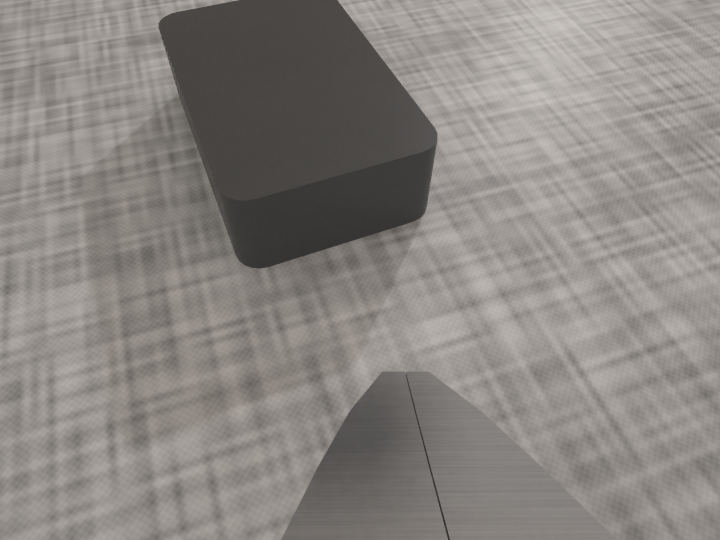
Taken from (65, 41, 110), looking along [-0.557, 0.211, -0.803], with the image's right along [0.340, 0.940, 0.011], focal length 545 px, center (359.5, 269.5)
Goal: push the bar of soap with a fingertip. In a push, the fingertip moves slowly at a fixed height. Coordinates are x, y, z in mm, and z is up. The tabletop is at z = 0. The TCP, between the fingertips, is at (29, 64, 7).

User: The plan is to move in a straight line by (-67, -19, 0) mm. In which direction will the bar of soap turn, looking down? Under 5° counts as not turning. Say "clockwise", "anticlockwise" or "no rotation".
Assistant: clockwise

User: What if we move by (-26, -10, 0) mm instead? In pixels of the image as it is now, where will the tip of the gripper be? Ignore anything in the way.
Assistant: (316, 318)

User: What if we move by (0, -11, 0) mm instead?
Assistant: (351, 427)
